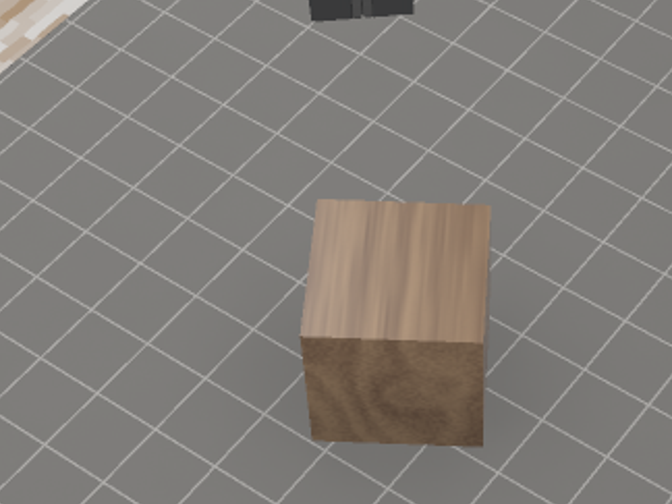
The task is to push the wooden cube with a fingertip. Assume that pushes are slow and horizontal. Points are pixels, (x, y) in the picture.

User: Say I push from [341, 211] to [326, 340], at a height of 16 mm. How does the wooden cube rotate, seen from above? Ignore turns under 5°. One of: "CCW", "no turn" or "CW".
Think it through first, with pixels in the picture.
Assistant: In the picture, it goes mostly down.
The center of mass is at [400, 324]. Projected to the push's height, it's at [401, 336].
The push's line passes left of the center of mass.
Pushing down, left of the center of mass, turns it counterclockwise.
Answer: CCW
